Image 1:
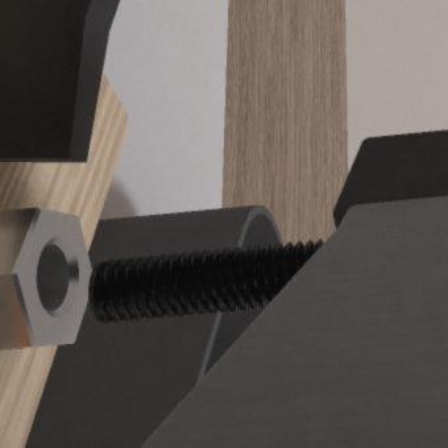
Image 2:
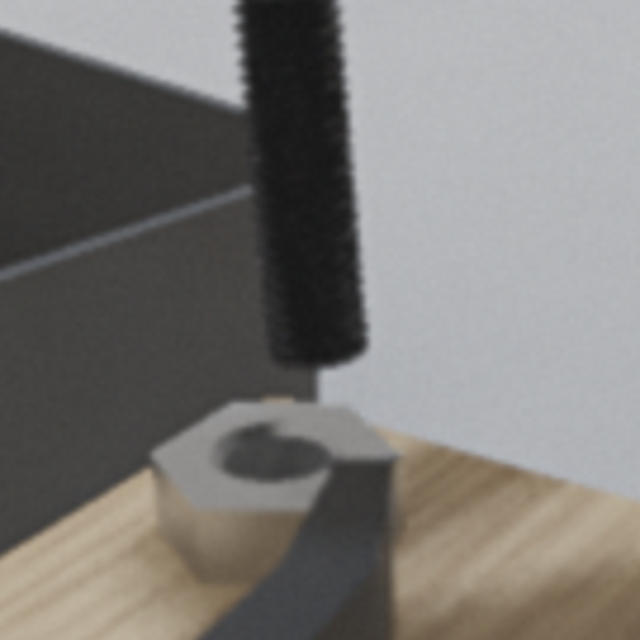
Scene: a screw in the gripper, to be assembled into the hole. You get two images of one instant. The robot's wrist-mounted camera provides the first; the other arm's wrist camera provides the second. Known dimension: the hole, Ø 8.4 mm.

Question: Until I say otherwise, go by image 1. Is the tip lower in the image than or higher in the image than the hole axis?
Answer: lower
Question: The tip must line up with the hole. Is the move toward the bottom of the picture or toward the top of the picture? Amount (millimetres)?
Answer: up, 2.3 mm
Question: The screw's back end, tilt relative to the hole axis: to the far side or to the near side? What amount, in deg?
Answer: far side, 2 degrees
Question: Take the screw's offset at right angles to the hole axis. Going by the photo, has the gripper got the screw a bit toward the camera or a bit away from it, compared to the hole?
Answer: A bit toward the camera, 3.3 mm.
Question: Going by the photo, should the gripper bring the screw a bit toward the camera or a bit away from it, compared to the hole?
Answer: A bit away from the camera, 3.3 mm.
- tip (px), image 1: [101, 291]
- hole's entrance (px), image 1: [58, 276]
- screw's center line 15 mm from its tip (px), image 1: [224, 279]
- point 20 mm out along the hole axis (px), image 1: [214, 262]
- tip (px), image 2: [318, 350]
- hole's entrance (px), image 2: [277, 450]
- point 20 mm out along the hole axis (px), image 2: [262, 202]
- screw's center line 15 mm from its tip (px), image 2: [301, 163]
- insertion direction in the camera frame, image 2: [0.01, 0.91, 0.40]
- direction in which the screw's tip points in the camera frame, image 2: [0.05, 0.91, 0.40]
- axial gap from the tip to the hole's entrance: 7.1 mm
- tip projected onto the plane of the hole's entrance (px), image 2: [322, 435]
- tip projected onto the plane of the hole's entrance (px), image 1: [44, 296]
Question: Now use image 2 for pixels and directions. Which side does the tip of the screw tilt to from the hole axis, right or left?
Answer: right
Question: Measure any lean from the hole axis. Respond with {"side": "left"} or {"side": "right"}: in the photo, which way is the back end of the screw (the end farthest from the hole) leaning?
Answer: {"side": "left"}
